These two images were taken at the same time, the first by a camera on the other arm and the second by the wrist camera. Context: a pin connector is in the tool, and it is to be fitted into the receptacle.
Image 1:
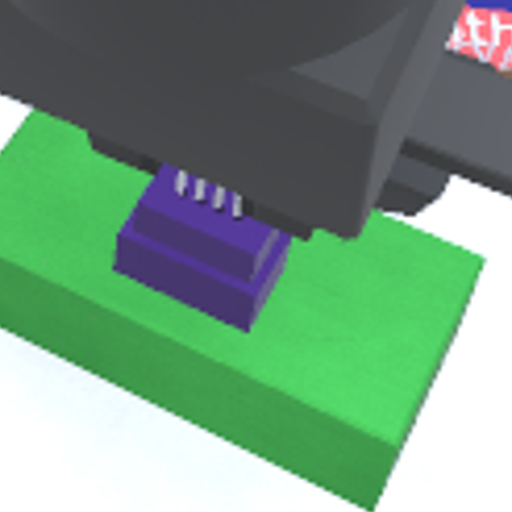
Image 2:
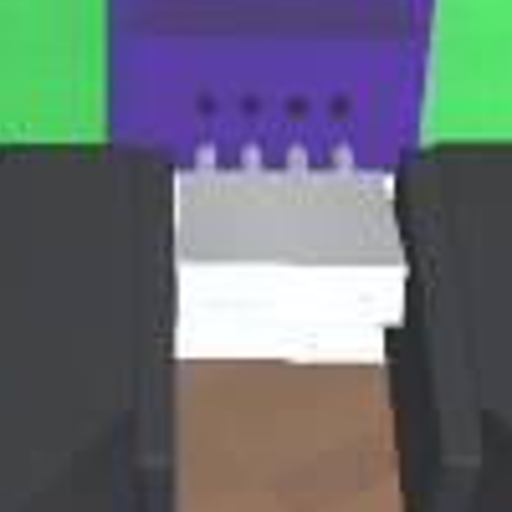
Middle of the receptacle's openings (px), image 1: (210, 204)
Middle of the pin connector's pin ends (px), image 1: (207, 201)
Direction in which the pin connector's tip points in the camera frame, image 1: [-0.01, 0.75, 0.66]
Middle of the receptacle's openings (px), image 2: (272, 107)
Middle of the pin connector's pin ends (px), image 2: (274, 153)
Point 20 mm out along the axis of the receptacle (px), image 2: (289, 249)
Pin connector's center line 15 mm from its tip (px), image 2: (284, 248)
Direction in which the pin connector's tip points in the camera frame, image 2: [0.02, -0.46, 0.89]
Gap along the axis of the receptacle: 3.4 mm
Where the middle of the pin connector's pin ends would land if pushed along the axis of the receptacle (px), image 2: (271, 132)
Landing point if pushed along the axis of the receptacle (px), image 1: (205, 213)
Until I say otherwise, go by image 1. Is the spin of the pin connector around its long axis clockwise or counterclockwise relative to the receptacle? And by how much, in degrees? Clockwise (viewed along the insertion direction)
1 degree counterclockwise
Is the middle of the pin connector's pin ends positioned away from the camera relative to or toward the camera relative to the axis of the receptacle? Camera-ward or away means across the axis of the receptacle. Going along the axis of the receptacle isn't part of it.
Toward
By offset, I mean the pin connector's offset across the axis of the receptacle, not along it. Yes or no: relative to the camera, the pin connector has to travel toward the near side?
No
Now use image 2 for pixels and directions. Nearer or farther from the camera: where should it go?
nearer
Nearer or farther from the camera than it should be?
farther
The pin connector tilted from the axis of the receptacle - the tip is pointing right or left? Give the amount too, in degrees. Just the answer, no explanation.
0 degrees
